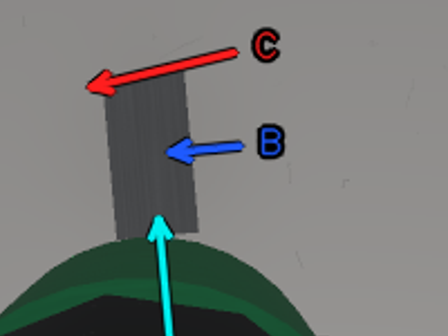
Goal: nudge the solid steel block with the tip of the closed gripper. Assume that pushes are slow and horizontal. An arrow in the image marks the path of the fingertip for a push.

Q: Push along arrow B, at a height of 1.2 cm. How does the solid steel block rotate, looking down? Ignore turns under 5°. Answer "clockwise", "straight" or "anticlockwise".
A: straight
